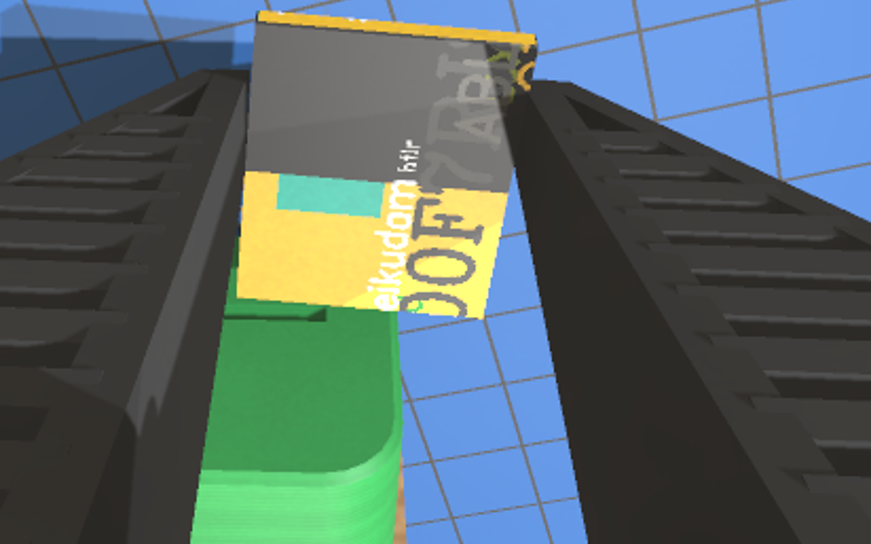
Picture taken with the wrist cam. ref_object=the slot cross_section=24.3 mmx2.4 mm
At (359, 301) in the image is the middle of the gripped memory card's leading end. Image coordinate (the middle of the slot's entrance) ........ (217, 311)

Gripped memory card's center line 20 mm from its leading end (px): (381, 139)
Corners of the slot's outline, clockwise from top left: (109, 300), (327, 306), (326, 321), (106, 316)
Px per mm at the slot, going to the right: 9.0
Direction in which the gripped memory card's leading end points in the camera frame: [-0.07, 0.83, 0.56]
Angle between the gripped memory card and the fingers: 74.2°
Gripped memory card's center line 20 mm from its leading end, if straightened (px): (368, 139)
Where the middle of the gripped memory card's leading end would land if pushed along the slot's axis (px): (354, 399)
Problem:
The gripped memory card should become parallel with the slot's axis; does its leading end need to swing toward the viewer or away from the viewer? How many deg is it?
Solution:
Away, 0.3°
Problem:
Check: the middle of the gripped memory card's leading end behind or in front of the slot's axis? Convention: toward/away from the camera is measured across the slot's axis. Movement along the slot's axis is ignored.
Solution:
In front
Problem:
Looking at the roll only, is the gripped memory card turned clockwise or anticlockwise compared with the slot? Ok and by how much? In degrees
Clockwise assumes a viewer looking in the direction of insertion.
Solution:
Clockwise, 1.3°
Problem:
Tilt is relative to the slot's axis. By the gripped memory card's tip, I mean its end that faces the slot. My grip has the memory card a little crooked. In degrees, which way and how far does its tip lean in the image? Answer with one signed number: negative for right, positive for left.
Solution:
3.5°
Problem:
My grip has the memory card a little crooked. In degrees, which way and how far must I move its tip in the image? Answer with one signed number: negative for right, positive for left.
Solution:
-3.5°
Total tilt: 3.5°
